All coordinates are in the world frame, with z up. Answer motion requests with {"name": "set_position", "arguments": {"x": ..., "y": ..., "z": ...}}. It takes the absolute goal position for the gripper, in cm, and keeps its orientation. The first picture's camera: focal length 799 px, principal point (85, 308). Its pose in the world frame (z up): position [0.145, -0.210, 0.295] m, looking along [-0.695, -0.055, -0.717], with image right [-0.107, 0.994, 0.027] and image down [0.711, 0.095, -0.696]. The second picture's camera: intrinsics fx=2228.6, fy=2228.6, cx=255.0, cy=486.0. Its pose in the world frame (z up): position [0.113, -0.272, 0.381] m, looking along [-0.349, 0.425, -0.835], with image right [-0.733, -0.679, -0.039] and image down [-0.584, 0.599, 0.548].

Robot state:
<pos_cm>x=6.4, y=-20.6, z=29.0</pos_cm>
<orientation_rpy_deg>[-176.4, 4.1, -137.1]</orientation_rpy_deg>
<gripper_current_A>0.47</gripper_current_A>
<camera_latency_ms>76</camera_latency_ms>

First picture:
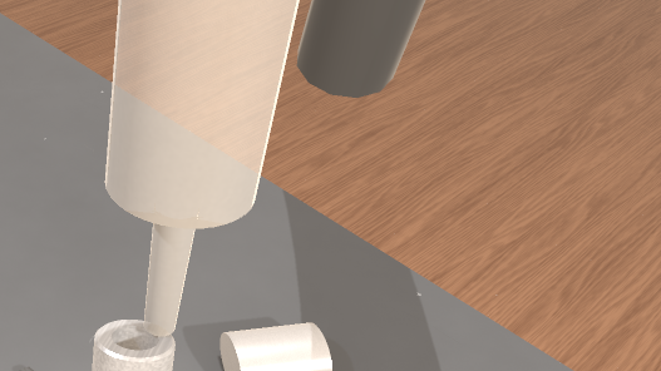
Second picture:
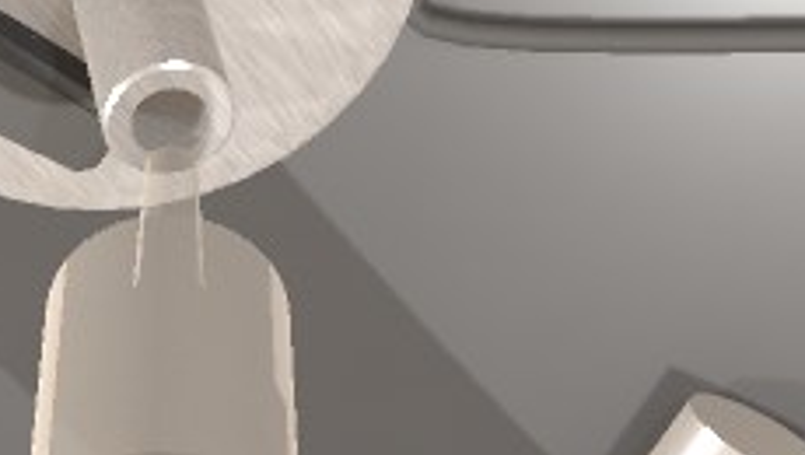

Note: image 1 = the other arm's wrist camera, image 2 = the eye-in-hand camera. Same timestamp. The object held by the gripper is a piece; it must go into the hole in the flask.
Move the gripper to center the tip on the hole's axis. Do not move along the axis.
{"name": "set_position", "arguments": {"x": 6.7, "y": -20.9, "z": 29.1}}
